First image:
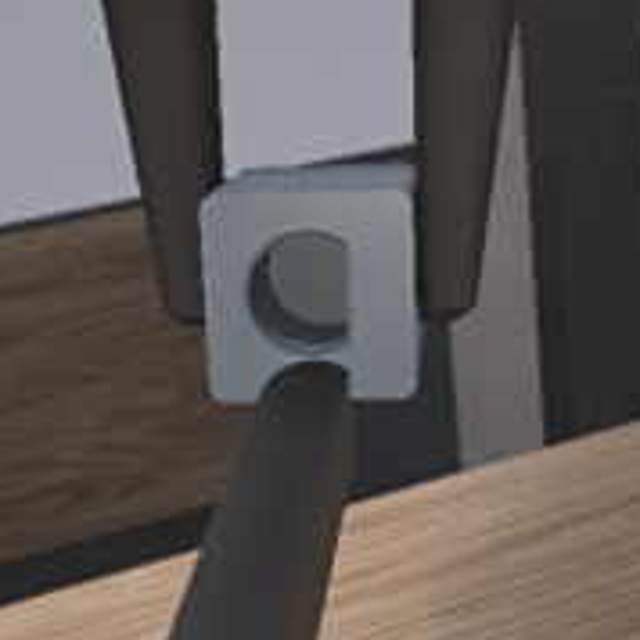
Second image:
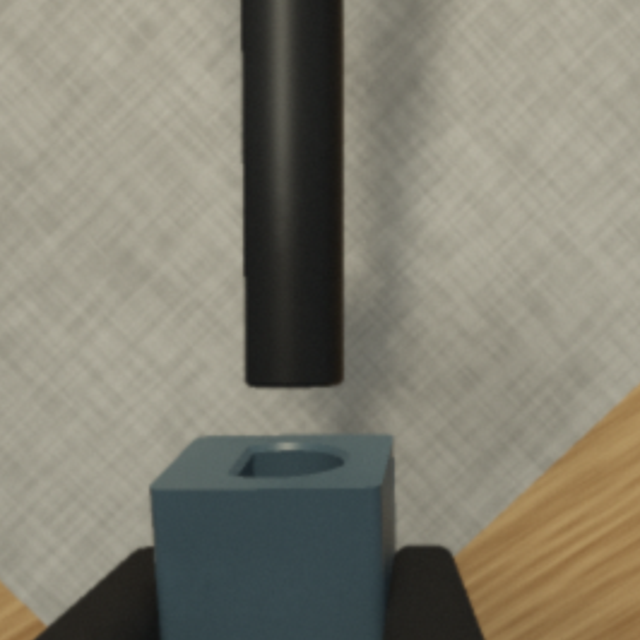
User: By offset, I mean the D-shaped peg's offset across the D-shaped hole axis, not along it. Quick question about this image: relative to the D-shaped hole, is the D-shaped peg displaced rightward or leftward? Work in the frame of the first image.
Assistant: It's displaced rightward.
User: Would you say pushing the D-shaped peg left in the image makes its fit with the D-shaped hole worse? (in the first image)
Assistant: No
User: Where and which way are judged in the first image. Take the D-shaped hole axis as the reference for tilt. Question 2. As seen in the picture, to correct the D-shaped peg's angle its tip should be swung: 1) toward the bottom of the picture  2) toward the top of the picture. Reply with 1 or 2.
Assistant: 1
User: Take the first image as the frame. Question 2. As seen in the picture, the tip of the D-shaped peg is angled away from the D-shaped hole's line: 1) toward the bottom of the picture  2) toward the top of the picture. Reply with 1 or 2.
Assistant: 2
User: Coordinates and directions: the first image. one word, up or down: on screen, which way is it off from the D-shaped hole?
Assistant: down
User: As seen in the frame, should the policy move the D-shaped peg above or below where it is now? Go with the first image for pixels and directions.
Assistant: Above
